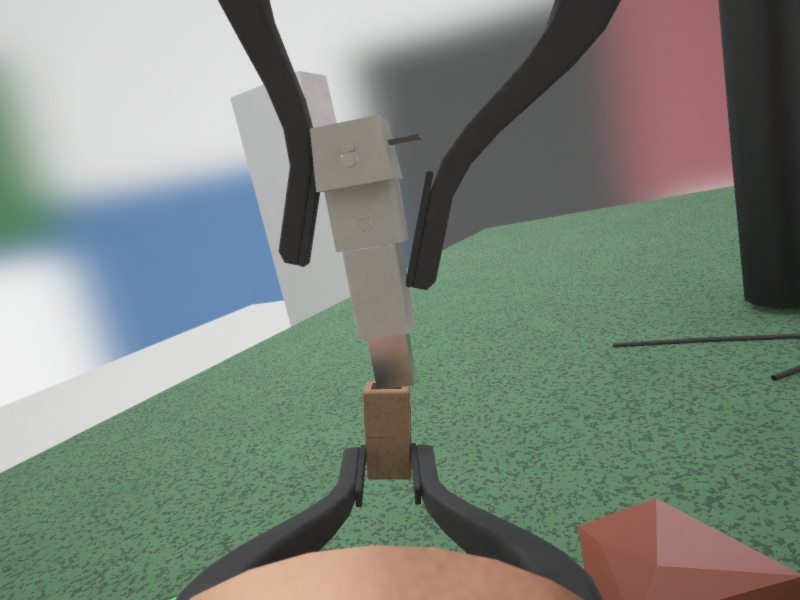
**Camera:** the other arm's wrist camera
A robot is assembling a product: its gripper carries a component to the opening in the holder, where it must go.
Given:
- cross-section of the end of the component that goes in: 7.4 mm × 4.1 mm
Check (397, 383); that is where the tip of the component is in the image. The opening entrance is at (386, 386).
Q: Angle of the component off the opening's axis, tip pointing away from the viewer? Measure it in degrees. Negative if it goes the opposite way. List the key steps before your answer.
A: If it were straight, the component would be seen about 70° from end-on
It's seen about 70° from end-on
Its back end leans 70 - 70 = 0°
Final answer: 0

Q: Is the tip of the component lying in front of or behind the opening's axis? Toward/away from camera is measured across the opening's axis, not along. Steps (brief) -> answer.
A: Tip at (397, 383), opening at (386, 386)
Gap along the axis ≈ 11.4 mm
Pushed straight in, it lands at (399, 437)
Its miss has a component of 51.0 px toward the viewer
Scale that way ≈ 1.74 px/mm
Offset = 51.0 / 1.74 = 29.3 mm
Final answer: in front

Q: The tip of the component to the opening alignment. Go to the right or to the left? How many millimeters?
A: 2.3 mm left

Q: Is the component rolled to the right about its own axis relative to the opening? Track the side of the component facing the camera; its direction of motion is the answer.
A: no

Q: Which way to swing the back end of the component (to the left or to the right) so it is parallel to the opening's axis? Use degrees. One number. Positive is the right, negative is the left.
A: 8

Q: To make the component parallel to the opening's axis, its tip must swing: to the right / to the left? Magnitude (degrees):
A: 8° left

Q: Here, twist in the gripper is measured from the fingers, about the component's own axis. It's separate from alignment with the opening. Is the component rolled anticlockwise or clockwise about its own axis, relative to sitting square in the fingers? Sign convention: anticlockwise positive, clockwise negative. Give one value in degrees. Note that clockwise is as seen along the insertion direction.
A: -5

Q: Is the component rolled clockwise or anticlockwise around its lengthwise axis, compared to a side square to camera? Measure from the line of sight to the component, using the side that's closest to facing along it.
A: clockwise

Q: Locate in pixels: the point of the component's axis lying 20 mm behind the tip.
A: (379, 285)

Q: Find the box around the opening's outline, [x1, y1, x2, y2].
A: [370, 382, 402, 389]

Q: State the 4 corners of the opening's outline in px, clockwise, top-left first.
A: (372, 383), (402, 382), (401, 389), (370, 389)

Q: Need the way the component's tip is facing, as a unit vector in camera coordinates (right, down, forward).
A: [0.17, 0.97, 0.19]

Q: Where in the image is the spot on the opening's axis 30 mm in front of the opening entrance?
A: (381, 269)

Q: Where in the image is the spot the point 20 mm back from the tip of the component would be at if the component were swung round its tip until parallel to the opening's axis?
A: (393, 284)

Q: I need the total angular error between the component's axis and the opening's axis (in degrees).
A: 8
